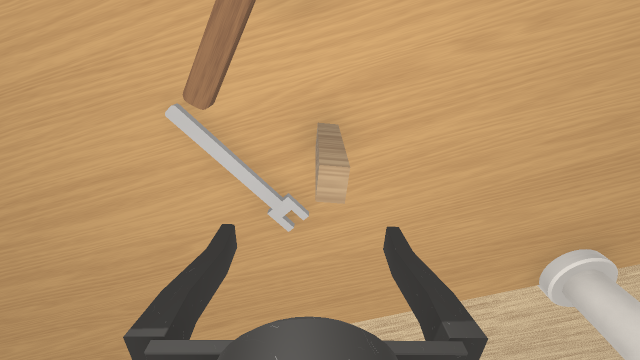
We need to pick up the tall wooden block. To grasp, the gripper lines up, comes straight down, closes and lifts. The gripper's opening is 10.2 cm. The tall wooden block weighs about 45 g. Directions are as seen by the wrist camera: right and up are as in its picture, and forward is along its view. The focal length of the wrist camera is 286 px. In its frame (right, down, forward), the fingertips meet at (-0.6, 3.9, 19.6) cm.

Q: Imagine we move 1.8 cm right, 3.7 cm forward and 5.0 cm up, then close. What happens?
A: It's held firmly, and lifts cleanly.

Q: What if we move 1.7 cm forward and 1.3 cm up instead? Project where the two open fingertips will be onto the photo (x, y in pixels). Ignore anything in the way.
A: (242, 213) and (379, 215)

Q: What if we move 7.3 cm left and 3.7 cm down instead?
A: (128, 290) and (278, 291)

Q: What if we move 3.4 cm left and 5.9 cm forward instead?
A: (216, 223) and (331, 225)

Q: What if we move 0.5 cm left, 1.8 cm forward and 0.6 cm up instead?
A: (237, 223) and (373, 225)

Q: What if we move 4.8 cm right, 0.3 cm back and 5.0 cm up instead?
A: (306, 163) and (456, 166)

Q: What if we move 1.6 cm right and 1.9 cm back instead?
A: (253, 242) and (417, 244)

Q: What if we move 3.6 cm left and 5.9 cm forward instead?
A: (215, 223) and (329, 224)

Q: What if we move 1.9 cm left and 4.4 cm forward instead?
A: (228, 225) and (349, 227)
